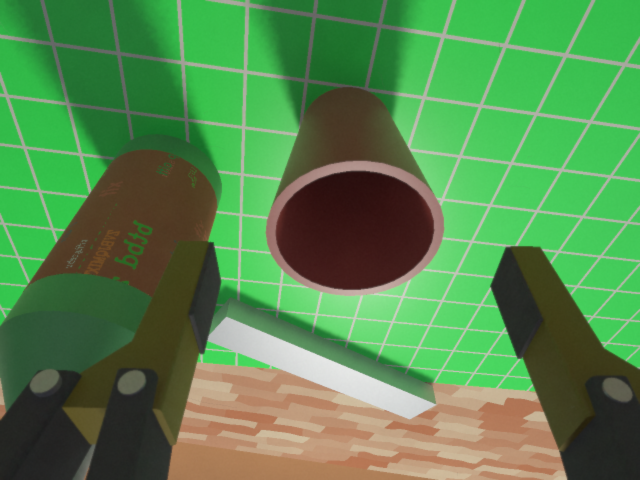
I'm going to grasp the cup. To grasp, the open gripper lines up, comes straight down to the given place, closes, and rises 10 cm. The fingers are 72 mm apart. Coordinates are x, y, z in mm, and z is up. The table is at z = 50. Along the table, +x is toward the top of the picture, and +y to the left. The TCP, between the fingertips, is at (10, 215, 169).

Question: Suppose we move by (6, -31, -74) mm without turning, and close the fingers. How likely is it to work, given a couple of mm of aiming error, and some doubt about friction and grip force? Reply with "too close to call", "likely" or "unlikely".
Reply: unlikely

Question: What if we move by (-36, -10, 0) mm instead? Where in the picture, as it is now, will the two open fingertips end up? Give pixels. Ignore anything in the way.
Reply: (268, 344) and (499, 347)

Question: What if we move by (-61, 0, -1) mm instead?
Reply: (245, 382) and (449, 385)

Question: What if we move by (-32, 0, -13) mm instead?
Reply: (240, 303) and (459, 307)

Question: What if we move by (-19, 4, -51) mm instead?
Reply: (240, 202) and (433, 205)

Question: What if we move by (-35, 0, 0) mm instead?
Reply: (235, 343) and (466, 346)
